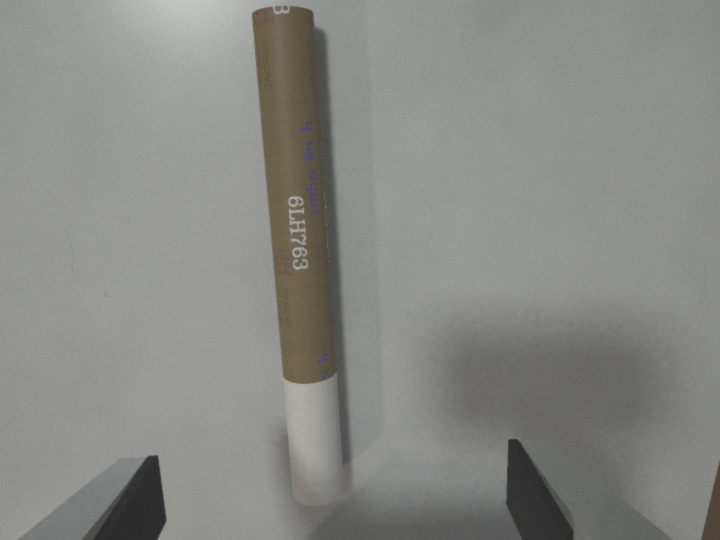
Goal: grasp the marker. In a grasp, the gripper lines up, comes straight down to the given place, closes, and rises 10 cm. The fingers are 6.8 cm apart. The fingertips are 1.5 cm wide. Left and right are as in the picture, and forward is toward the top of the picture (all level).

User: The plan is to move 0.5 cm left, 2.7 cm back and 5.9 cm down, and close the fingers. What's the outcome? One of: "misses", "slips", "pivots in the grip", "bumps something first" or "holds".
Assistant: holds

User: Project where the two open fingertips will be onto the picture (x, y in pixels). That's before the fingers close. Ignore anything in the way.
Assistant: [217, 448] and [429, 438]

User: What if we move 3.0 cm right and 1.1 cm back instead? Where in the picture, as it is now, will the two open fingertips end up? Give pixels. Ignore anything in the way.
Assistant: [316, 531] and [647, 515]

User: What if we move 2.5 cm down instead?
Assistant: [199, 423] and [476, 411]

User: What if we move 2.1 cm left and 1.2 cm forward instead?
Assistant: [49, 433] and [404, 417]

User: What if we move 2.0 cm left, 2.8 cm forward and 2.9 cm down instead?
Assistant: [113, 307] and [396, 295]

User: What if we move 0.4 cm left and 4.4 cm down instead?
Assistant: [203, 389] and [446, 379]

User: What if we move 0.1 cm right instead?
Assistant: [170, 487] and [513, 471]
